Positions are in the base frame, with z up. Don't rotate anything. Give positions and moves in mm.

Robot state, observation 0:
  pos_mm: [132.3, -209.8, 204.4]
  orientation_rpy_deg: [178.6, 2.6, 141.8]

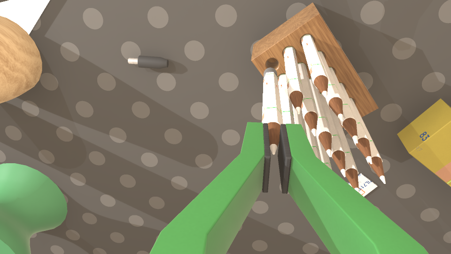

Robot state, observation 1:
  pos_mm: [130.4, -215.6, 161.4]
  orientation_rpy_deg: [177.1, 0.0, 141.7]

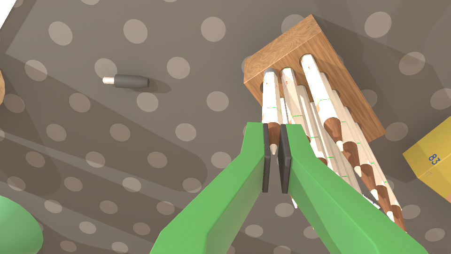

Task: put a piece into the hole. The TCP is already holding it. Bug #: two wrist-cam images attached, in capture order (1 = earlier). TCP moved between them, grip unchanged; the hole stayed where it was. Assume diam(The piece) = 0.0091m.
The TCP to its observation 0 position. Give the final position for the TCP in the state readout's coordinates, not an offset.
[132.3, -209.8, 204.4]

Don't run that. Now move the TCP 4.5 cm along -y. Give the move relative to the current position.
[0.0, -45.0, 0.0]
